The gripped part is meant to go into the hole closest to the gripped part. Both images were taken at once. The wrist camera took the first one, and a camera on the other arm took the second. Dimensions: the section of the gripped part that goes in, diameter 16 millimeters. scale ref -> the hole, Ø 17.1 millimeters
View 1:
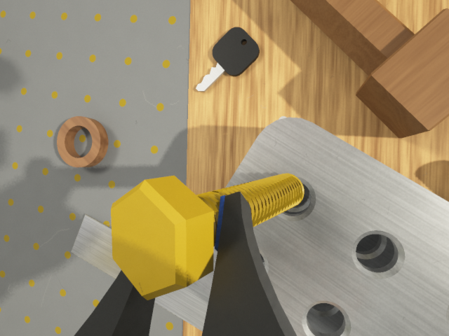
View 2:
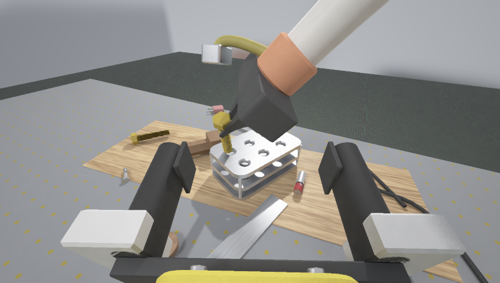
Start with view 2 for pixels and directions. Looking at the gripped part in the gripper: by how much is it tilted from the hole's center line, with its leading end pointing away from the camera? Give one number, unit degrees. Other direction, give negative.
21
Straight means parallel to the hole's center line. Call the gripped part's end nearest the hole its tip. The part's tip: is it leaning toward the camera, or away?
away
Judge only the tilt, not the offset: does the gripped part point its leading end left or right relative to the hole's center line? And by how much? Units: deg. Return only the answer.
Right, 4°
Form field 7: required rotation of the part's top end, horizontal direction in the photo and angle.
Right, 4°
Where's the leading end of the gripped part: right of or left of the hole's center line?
Left
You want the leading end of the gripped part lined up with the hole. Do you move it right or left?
Right
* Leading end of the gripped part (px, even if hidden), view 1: [288, 190]
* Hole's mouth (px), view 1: [292, 198]
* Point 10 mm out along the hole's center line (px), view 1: [291, 201]
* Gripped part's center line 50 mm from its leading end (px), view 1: [224, 213]
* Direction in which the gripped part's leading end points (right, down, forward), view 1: [0.58, -0.08, 0.81]
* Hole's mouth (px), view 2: [230, 151]
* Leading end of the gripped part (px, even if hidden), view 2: [228, 149]
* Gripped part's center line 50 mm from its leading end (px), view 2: [224, 132]
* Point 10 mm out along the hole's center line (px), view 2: [230, 146]
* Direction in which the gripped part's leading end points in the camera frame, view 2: [0.02, 0.58, 0.82]
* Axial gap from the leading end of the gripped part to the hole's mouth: 3.8 mm
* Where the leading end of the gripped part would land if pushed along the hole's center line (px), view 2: [228, 151]
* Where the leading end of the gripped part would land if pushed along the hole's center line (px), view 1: [288, 189]
